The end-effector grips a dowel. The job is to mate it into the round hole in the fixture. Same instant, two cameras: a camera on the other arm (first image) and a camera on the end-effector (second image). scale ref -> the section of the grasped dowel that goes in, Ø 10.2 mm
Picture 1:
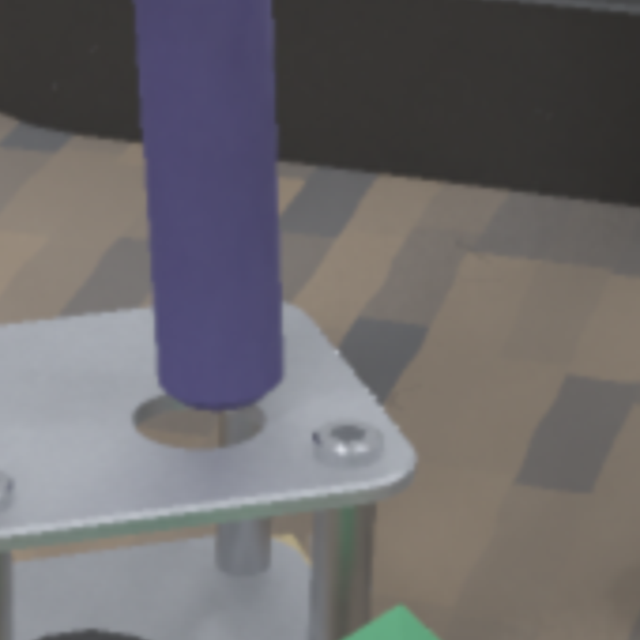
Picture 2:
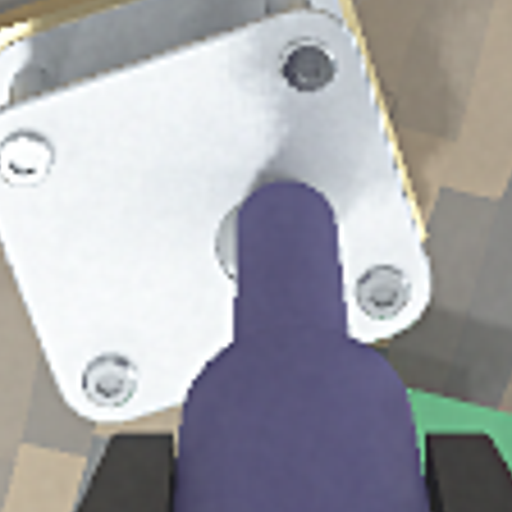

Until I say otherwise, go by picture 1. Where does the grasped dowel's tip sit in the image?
(221, 390)
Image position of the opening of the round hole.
(198, 419)
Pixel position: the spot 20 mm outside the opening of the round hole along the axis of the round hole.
(203, 185)
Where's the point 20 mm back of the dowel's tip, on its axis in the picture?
(210, 156)
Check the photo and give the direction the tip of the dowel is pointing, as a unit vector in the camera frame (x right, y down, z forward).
[0.10, 0.85, 0.52]
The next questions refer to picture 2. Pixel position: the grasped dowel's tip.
(286, 223)
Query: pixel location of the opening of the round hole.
(268, 243)
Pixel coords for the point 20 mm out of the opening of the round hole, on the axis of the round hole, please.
(283, 322)
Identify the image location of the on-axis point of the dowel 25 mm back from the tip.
(291, 323)
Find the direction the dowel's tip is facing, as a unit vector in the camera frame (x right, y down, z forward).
[0.00, -0.32, 0.95]
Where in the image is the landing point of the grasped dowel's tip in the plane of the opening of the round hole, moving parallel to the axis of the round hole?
(284, 218)
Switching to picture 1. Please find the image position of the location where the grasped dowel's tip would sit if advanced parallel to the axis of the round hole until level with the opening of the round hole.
(221, 405)
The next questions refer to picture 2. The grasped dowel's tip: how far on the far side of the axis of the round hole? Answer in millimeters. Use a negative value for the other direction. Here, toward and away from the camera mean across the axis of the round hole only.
-2
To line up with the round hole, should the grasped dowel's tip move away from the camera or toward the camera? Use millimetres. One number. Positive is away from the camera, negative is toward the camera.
2
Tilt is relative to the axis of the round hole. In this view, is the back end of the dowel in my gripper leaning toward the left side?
Yes
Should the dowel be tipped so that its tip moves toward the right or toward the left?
Its tip should move toward the left.
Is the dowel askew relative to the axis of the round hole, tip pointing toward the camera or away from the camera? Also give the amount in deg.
Away, 1°
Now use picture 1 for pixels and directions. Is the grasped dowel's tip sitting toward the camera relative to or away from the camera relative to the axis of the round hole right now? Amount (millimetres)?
Away, 3 mm
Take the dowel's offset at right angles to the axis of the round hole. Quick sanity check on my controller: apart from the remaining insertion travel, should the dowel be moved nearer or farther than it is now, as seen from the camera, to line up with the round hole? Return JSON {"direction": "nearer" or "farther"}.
{"direction": "nearer"}
